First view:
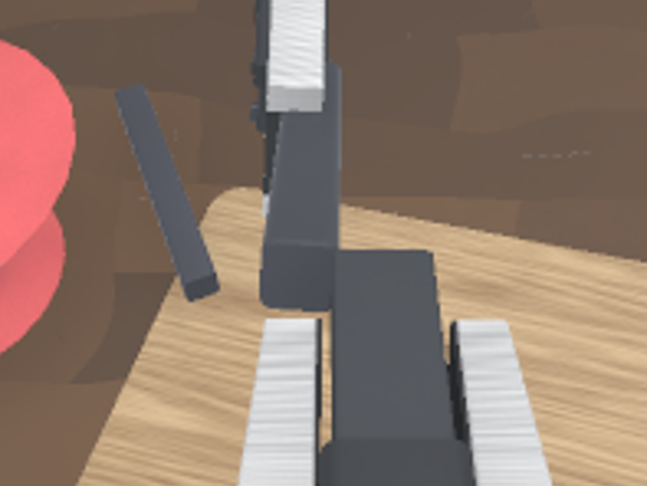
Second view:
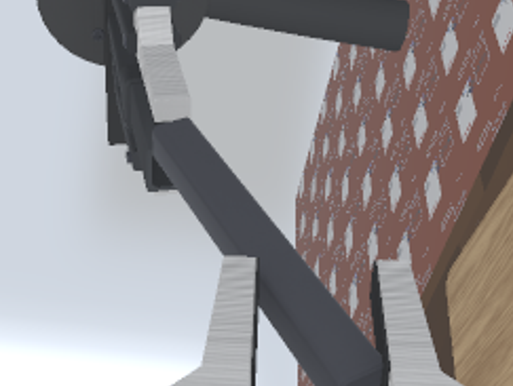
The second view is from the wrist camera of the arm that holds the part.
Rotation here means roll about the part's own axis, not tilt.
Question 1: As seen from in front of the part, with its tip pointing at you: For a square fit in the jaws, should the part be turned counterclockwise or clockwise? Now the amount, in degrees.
0.8° clockwise
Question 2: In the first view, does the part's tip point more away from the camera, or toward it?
toward
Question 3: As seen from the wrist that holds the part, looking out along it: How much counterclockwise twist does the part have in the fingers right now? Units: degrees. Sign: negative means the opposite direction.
-0.8
